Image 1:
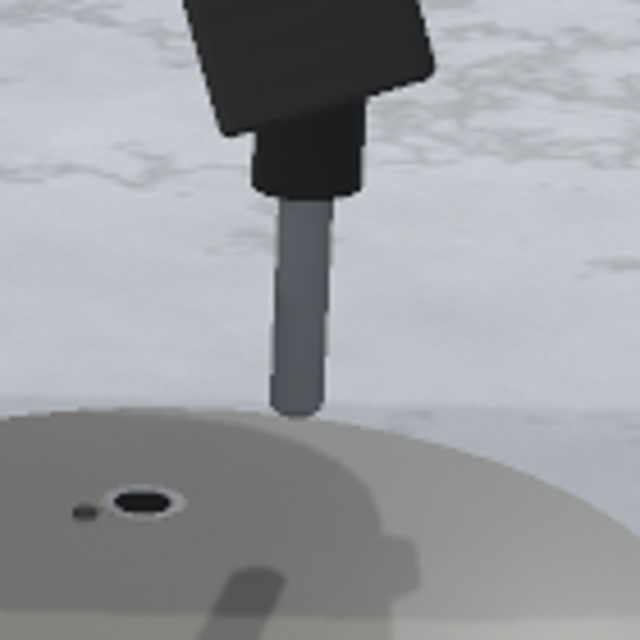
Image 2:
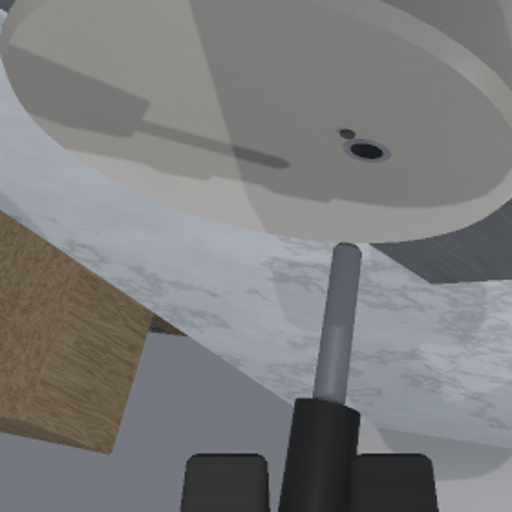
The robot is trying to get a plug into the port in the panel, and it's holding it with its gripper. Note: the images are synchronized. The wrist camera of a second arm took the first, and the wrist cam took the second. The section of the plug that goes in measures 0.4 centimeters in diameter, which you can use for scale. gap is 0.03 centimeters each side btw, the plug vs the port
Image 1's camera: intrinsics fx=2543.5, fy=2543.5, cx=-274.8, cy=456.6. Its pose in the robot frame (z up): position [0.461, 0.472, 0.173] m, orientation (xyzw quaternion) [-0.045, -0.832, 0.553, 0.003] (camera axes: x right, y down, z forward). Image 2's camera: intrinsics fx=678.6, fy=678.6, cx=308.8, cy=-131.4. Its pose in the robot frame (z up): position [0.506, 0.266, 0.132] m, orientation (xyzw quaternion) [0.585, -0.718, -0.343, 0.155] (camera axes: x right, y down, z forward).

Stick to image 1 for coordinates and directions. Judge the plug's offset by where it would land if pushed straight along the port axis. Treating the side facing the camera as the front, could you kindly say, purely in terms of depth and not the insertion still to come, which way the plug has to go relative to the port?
Toward the back
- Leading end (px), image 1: (296,411)
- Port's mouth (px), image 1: (142,502)
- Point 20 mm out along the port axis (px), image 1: (148,262)
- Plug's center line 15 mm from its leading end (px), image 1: (304,224)
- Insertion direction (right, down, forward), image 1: [0.04, 0.92, 0.39]
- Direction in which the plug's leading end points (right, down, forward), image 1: [0.04, 0.92, 0.39]
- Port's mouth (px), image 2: (366,150)
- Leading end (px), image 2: (348,246)
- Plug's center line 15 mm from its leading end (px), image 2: (331,377)
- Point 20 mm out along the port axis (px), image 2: (346,320)
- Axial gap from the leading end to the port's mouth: 8.5 mm
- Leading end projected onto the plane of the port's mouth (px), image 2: (356,184)
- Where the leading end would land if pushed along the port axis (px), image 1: (291,512)
